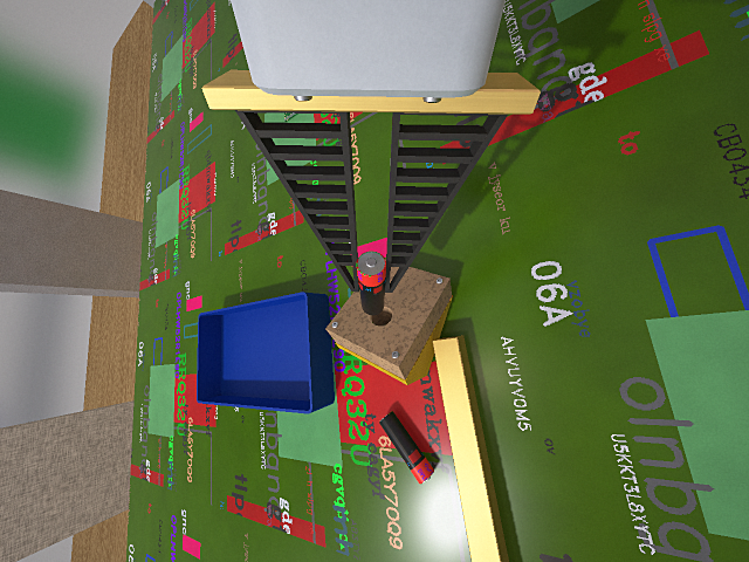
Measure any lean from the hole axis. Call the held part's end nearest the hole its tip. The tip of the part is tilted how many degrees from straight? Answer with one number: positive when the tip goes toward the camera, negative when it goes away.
-17°
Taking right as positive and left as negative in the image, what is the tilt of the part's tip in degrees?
-9°
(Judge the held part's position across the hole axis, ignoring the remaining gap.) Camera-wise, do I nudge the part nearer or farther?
farther
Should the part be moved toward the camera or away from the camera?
away from the camera
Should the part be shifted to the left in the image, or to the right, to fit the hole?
It should be shifted to the right.
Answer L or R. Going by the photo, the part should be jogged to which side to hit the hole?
R
